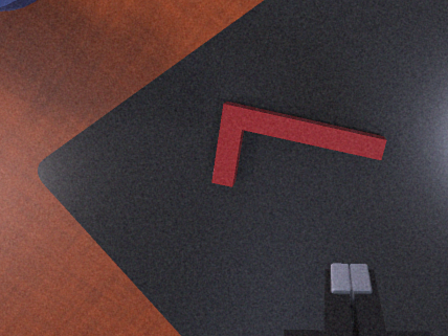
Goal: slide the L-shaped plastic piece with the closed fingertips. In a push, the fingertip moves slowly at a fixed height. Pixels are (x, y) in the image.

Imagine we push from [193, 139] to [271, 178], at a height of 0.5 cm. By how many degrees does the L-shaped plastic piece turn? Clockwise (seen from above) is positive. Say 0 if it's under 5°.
-29
